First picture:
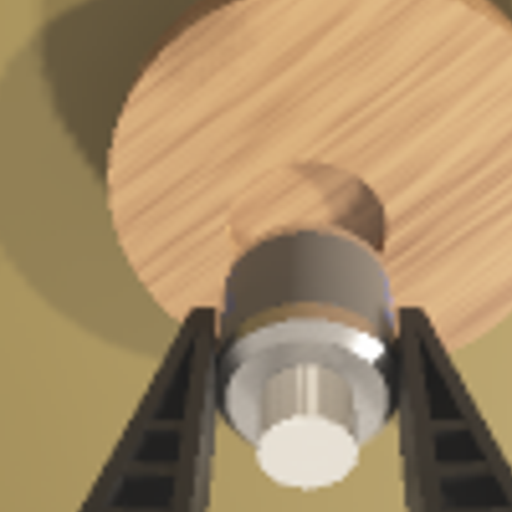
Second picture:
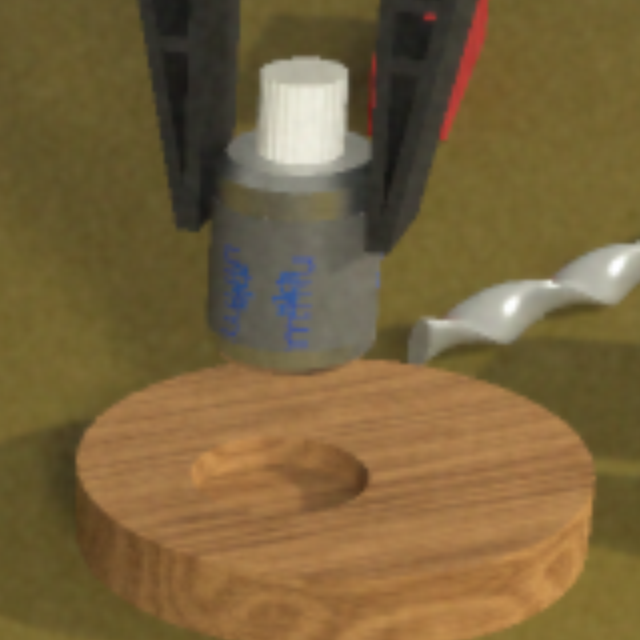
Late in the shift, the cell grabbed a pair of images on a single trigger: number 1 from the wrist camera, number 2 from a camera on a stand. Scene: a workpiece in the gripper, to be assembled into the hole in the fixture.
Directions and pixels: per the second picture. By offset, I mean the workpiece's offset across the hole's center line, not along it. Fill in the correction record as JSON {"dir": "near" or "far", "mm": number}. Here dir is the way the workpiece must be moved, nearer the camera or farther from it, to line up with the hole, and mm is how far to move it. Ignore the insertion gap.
{"dir": "near", "mm": 1.6}

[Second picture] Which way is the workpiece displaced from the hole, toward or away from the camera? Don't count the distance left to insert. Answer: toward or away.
away

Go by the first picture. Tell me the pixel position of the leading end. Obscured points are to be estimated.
[307, 284]

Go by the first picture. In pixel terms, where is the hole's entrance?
[306, 230]

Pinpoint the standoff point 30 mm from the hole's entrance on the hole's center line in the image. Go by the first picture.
[306, 323]

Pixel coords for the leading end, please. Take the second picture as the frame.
[289, 347]

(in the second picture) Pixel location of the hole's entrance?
[279, 474]

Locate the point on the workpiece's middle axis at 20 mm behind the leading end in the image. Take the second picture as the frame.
[296, 225]

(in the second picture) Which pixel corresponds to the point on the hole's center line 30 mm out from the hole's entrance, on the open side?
[288, 297]

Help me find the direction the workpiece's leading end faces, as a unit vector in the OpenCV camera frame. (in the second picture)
[0.06, 0.86, 0.51]

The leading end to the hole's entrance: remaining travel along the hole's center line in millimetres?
21.0 mm

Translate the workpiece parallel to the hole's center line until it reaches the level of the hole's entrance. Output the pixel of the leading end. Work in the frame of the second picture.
[283, 470]

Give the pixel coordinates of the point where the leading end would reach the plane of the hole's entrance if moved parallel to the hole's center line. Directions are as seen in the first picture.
[307, 221]
